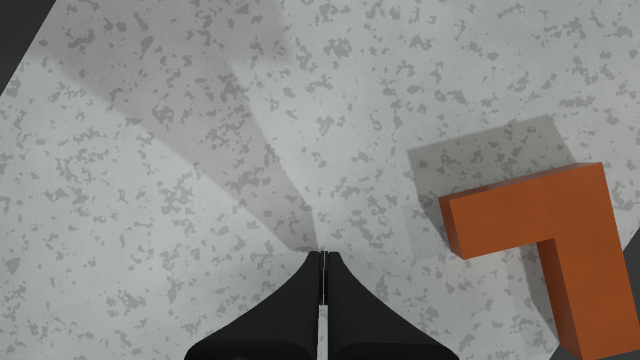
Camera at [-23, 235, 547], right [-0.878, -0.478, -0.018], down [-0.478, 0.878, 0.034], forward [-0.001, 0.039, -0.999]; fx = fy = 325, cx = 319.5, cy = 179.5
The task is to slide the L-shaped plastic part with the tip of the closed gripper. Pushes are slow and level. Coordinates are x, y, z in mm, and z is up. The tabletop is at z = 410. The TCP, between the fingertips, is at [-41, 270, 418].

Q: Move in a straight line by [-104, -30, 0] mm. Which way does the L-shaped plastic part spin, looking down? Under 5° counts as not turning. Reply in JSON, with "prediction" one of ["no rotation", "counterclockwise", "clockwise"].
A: {"prediction": "counterclockwise"}

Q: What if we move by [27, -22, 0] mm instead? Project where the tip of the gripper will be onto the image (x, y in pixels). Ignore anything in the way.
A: [290, 185]

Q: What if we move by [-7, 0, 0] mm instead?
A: [339, 275]

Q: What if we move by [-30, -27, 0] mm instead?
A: [422, 244]

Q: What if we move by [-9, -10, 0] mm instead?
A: [356, 255]
